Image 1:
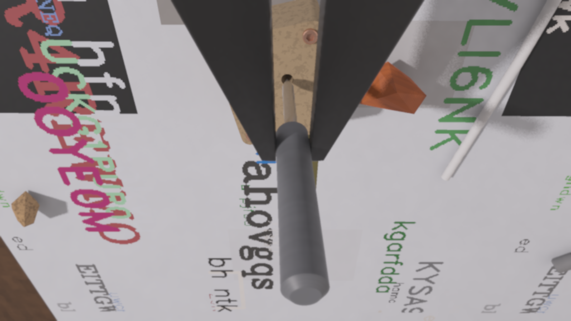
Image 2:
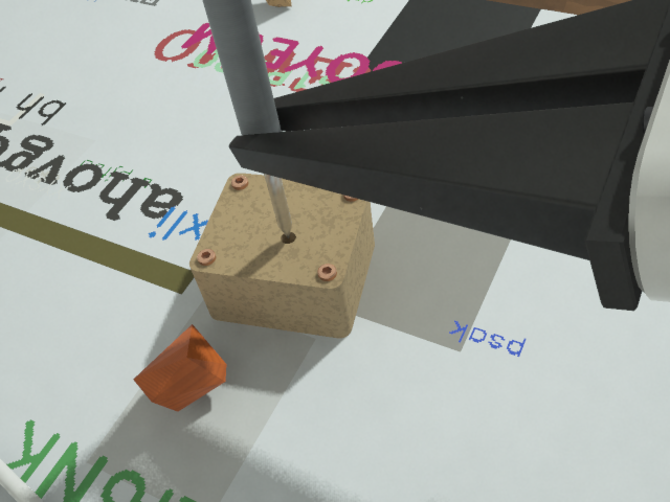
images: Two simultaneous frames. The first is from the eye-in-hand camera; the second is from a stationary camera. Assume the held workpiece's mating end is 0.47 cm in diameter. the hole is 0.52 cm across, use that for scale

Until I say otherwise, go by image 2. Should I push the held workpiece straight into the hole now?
Not yet. Swing the held workpiece's back end 2 degrees to the far side, pivoting on its tip. Then slide it straight in.
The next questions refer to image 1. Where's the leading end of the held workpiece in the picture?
x=287, y=79
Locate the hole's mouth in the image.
x=287, y=79
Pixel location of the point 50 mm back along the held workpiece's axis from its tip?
x=293, y=151
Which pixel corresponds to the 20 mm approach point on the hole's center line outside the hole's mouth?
x=287, y=104
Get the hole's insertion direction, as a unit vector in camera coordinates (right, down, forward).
[0.00, -0.63, 0.77]
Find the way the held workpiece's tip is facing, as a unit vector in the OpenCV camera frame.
[-0.04, -0.62, 0.79]
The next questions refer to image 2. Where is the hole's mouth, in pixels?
x=288, y=237
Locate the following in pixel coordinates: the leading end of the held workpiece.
x=288, y=237
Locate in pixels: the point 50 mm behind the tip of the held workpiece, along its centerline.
x=259, y=124
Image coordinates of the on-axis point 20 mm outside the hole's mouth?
x=277, y=195
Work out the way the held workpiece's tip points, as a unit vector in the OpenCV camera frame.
[0.11, 0.60, 0.79]
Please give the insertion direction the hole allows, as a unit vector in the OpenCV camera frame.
[0.11, 0.64, 0.76]
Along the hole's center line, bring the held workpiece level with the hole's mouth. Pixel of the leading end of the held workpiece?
x=288, y=237
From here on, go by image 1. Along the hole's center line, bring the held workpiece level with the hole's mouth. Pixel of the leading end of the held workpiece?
x=287, y=79
